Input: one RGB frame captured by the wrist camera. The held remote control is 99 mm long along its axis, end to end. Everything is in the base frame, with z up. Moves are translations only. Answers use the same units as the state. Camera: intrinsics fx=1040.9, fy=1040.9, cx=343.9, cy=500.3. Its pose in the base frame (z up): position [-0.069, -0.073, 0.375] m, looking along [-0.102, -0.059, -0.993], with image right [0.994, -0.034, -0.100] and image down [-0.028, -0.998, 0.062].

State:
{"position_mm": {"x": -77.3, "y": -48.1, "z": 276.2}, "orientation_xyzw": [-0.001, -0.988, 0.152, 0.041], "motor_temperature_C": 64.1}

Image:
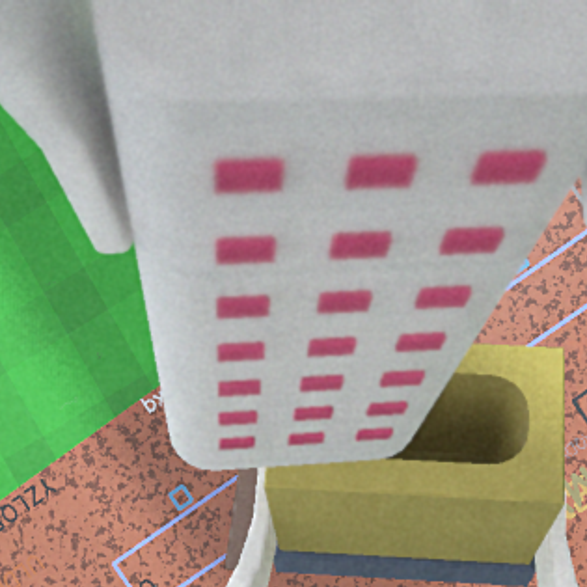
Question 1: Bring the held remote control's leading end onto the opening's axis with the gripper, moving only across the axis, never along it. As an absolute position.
{"x": -56.5, "y": -41.2, "z": 271.2}
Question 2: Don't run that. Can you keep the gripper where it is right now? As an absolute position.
{"x": -77.3, "y": -48.1, "z": 276.2}
